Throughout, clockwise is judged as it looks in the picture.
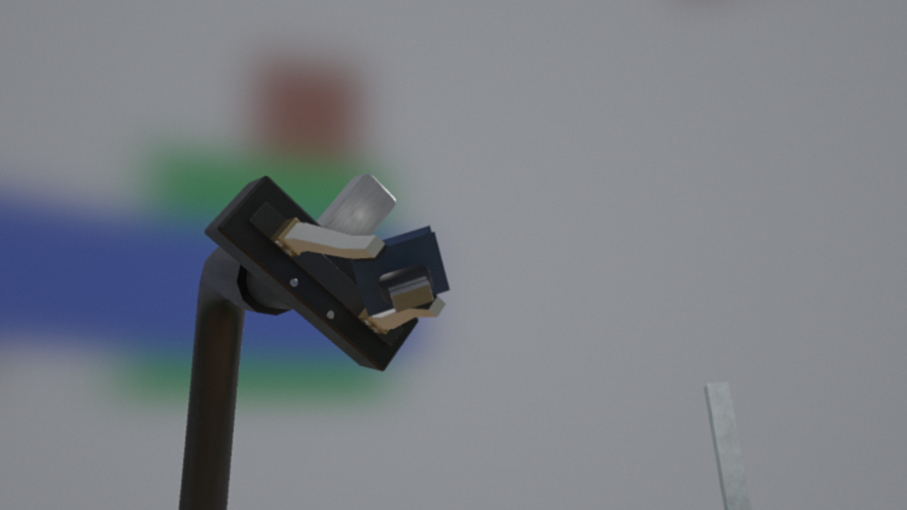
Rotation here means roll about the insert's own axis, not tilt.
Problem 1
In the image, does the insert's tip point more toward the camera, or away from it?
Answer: Toward
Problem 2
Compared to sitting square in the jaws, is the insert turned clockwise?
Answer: Yes
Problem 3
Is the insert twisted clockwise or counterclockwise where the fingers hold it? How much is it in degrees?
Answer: Clockwise, 27.1 degrees
